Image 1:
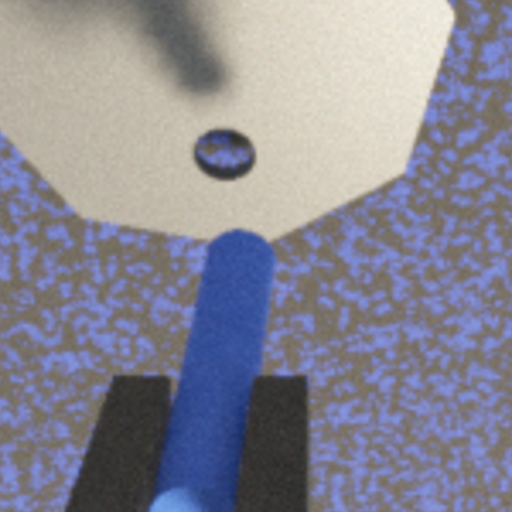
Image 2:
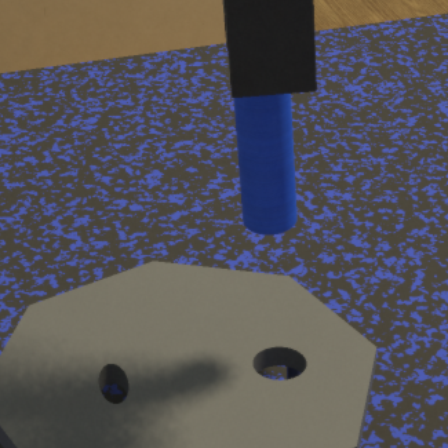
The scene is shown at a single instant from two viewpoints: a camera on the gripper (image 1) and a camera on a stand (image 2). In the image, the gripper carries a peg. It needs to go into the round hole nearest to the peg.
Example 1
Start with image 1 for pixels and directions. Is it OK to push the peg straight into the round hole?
Not yet. Tilt the peg's rear end 4.5 degrees to the right and 2.9 degrees further from the camera, pivoting on its tip. Move the peg 3.6 mm to the left and 2.3 mm further from the camera. Then guide it straight in.
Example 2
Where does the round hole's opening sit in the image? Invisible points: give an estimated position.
[224, 154]
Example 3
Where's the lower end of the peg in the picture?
[241, 258]
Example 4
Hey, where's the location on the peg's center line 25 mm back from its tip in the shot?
[224, 352]
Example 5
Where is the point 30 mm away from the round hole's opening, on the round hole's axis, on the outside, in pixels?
[218, 252]
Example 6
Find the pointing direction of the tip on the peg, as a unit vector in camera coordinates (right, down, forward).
[-0.03, -0.61, 0.79]
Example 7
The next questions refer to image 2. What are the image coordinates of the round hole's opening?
[279, 363]
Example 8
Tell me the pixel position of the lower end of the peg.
[270, 218]
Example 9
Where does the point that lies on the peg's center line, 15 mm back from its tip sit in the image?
[266, 158]
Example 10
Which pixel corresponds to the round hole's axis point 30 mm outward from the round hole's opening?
[280, 245]
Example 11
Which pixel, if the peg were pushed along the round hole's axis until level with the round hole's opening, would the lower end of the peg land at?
[269, 352]
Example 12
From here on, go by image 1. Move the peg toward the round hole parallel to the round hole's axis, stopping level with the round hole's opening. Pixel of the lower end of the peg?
[245, 145]
